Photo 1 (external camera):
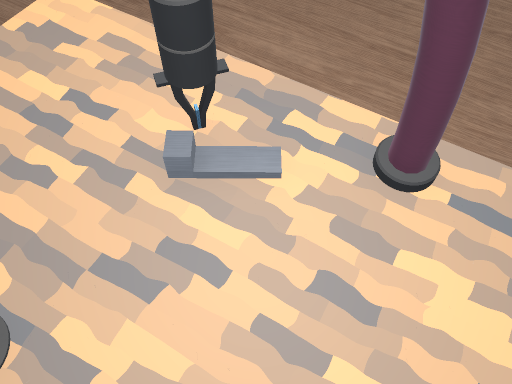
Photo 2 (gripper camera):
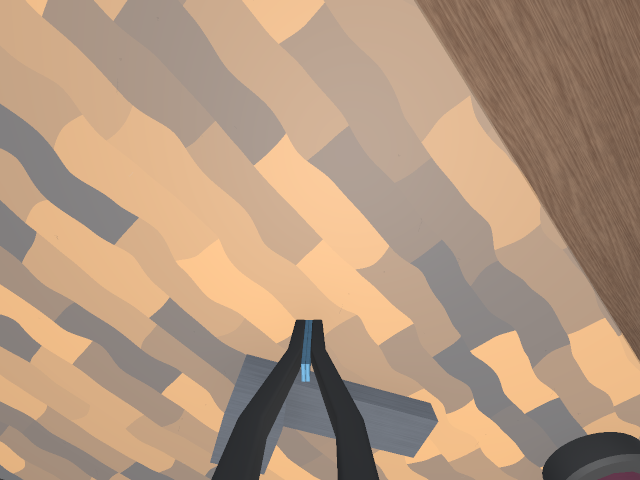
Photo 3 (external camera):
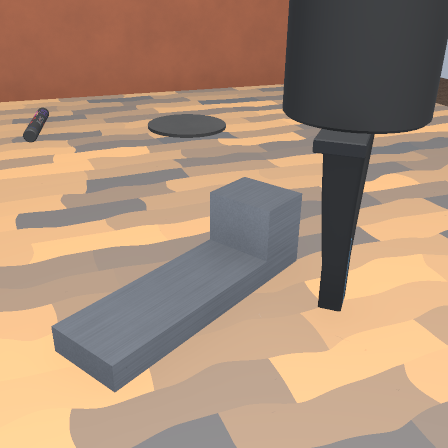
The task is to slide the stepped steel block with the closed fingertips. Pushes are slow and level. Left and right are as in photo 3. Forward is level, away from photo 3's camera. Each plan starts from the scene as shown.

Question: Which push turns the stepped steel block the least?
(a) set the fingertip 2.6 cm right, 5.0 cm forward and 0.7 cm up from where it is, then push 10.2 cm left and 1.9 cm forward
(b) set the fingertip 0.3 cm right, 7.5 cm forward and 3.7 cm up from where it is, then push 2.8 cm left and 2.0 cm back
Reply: (b)

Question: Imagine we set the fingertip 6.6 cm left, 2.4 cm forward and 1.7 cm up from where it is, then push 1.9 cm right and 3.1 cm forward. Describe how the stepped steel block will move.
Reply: It slides along with almost no turn.

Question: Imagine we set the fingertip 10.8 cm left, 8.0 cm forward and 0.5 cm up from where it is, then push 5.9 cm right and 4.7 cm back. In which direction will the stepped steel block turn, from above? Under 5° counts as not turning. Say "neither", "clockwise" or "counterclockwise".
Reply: clockwise

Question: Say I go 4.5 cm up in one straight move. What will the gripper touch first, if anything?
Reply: Nothing

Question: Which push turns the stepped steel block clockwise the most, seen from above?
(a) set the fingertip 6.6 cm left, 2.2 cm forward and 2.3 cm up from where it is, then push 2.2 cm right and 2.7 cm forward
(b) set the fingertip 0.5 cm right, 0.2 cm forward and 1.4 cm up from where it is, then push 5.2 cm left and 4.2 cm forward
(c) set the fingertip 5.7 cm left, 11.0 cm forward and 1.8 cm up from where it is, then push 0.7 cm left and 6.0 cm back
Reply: (c)

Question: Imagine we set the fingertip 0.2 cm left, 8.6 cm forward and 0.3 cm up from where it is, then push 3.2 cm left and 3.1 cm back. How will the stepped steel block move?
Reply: It slides along with almost no turn.
